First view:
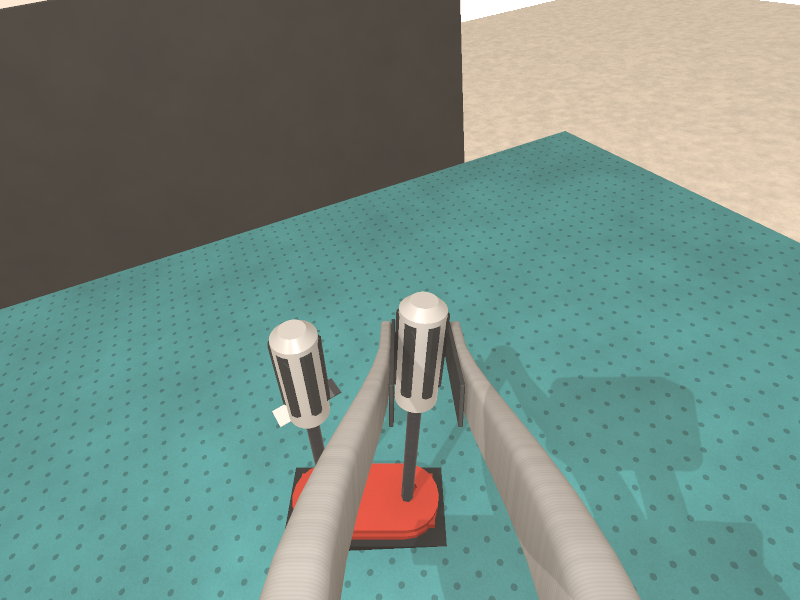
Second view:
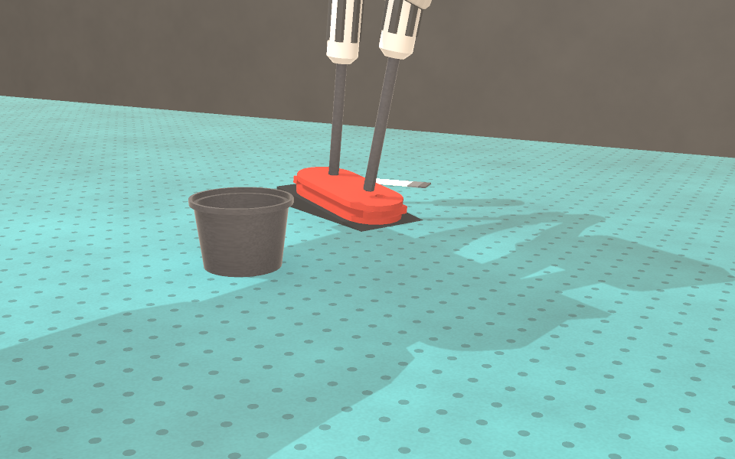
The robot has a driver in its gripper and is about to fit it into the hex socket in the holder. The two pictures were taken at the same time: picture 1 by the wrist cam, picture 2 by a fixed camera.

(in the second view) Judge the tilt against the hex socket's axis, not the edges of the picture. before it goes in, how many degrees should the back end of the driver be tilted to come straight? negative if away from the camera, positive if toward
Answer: +1.7°
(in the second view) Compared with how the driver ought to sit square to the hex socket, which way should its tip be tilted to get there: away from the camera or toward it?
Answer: Away from the camera
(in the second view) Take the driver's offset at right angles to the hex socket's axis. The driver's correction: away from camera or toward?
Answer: Away from the camera.
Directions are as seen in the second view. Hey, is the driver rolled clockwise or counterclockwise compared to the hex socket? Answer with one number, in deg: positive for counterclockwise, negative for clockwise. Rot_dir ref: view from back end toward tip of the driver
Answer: -11.1
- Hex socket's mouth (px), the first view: (410, 486)
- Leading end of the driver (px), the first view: (406, 497)
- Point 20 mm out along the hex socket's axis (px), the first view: (411, 463)
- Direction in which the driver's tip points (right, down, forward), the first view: [-0.04, 0.81, 0.59]
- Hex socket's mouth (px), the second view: (380, 196)
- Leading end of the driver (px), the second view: (368, 190)
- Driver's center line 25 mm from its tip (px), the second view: (379, 135)
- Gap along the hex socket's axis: 3.0 mm
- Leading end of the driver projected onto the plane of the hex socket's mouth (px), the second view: (367, 196)
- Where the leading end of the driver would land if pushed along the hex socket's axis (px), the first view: (406, 500)
